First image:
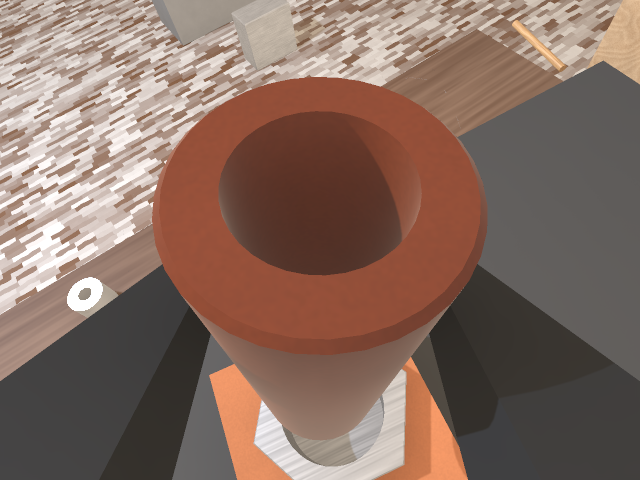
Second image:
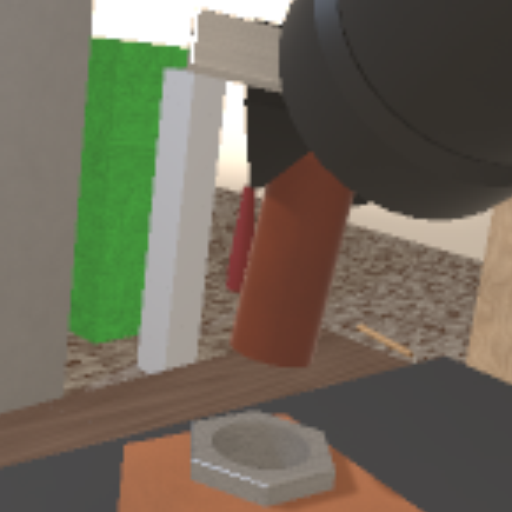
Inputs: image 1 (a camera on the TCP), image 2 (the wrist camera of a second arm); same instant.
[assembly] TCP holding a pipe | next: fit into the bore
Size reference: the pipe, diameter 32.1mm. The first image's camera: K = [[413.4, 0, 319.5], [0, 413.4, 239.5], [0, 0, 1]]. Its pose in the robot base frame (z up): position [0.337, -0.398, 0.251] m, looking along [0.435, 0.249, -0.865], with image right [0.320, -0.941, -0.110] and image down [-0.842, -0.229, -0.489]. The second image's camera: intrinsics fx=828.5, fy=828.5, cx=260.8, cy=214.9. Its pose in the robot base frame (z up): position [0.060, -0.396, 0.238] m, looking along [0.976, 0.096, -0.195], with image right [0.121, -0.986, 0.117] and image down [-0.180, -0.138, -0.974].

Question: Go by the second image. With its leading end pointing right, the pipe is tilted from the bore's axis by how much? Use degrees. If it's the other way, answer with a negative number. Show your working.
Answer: Leading end at (271, 350)
50 mm back along its center line: (301, 222)
If it were straight, that would be at (287, 220)
The difference has a component of 14.5 px right
At about 2.74 px/mm, that's 14.5 / 2.74 = 5.3 mm
Its back end leans asin(5.3 / 50) = 6° that way, so its leading end points left
So: -6

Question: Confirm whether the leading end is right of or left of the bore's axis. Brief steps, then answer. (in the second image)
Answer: Leading end at (271, 350), bore at (261, 444)
Gap along the axis ≈ 37.0 mm
Pushed straight in, it lands at (259, 441)
Its miss has a component of 2.1 px left
Scale that way ≈ 2.61 px/mm
Offset = 2.1 / 2.61 = 0.8 mm
So: left

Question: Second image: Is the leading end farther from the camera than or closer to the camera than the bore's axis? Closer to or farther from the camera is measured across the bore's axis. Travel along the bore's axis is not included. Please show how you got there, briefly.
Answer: Leading end at (271, 350), bore at (261, 444)
Gap along the axis ≈ 37.0 mm
Pushed straight in, it lands at (259, 441)
Its miss has a component of 3.3 px farther from the camera
Scale that way ≈ 1.21 px/mm
Offset = 3.3 / 1.21 = 2.7 mm
So: farther

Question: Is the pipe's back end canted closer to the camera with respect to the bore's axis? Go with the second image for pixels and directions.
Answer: no

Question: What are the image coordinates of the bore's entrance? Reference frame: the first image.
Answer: (331, 407)

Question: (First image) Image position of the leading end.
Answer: (319, 378)

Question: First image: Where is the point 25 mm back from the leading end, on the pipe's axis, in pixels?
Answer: (319, 357)

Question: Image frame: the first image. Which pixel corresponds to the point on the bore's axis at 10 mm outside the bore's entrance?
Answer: (328, 403)

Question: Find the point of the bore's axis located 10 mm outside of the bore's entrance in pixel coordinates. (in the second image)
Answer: (264, 420)

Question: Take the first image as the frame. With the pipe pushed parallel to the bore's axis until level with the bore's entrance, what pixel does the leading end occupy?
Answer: (331, 398)
